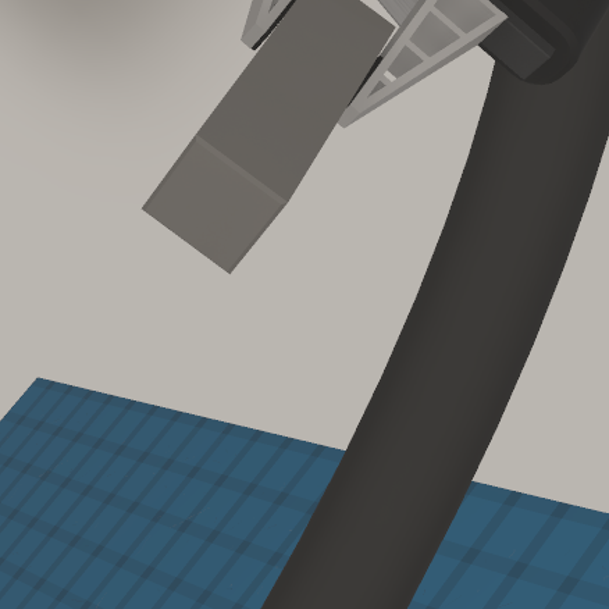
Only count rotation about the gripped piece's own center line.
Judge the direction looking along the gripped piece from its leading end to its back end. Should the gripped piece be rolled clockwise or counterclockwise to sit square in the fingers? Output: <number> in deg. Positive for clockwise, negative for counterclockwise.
5

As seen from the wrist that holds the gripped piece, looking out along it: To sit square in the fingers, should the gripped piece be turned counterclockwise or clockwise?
counterclockwise

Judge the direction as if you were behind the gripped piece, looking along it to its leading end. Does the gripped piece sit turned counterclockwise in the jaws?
no

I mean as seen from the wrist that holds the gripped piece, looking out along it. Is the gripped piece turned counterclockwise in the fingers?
no
